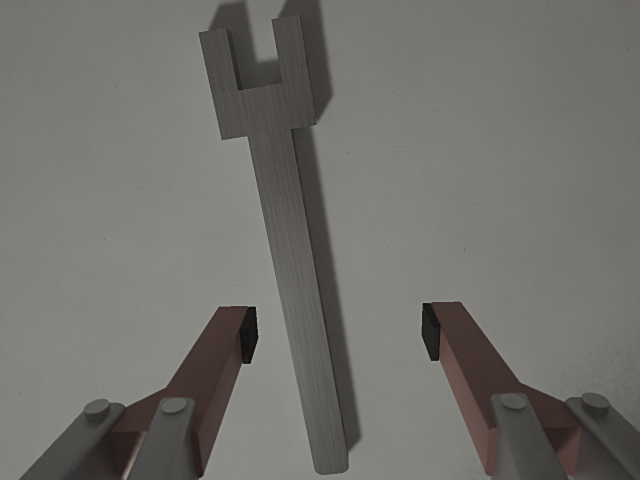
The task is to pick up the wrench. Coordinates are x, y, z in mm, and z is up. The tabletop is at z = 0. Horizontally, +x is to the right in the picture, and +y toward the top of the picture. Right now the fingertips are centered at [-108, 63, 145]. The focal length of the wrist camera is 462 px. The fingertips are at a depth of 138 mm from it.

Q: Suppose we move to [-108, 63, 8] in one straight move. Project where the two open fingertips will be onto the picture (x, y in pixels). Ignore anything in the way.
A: [294, 212] and [378, 210]

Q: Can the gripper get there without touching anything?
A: No.

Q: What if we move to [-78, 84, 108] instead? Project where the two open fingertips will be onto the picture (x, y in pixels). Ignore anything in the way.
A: [355, 225] and [492, 221]

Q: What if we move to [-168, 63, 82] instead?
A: [142, 252] and [255, 250]

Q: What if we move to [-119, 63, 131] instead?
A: [231, 302] and [381, 299]

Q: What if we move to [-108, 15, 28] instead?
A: [292, 302] and [378, 301]

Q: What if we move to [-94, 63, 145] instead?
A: [305, 322] and [471, 319]

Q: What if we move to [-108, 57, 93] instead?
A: [277, 276] and [397, 273]

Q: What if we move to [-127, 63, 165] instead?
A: [172, 355] and [360, 352]
